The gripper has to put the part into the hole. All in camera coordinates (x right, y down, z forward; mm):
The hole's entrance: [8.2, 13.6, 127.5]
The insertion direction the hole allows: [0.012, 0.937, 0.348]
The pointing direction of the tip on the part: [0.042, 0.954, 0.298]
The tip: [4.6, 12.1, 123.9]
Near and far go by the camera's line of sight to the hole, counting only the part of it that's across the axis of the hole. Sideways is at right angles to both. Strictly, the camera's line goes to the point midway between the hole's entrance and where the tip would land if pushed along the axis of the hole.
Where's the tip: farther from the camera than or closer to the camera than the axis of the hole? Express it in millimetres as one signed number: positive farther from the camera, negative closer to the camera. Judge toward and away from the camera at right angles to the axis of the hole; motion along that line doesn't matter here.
-3

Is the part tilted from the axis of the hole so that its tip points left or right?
Right

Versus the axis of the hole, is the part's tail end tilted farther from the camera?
Yes

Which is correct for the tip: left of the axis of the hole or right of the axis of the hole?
Left
